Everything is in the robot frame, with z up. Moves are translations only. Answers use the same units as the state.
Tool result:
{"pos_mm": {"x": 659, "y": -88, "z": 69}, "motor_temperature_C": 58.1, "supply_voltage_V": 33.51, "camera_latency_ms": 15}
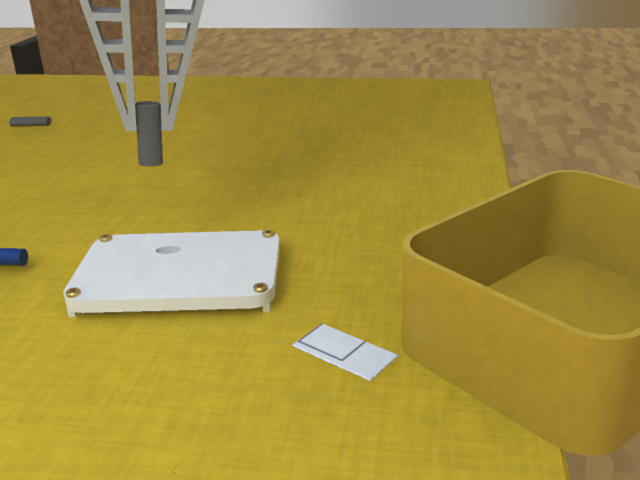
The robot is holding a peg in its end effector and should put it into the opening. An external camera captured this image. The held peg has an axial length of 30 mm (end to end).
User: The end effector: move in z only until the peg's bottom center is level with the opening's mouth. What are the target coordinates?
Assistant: {"x": 659, "y": -88, "z": 28}

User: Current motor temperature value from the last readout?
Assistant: 58.1 C
